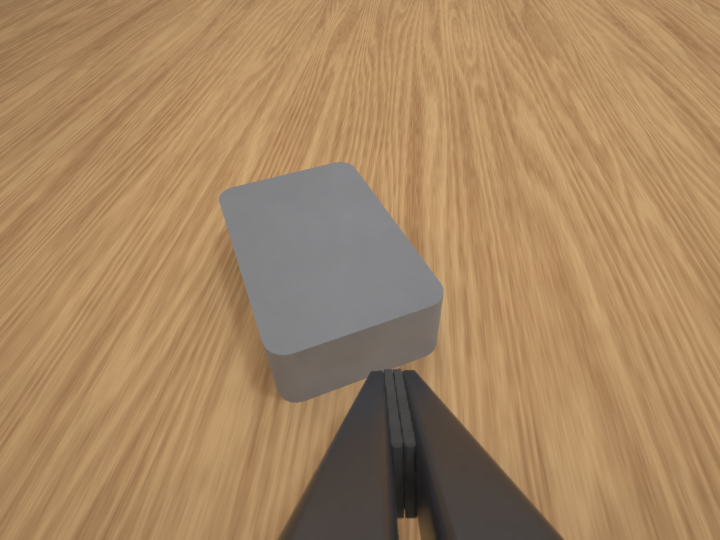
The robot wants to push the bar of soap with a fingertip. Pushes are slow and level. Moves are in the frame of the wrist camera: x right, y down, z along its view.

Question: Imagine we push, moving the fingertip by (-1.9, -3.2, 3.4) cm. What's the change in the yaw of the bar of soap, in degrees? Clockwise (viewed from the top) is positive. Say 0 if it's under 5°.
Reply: 0

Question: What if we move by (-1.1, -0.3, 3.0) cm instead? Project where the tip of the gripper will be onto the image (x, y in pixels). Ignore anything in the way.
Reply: (355, 363)

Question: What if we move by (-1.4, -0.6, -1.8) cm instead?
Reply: (340, 392)

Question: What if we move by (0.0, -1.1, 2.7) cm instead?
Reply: (387, 339)
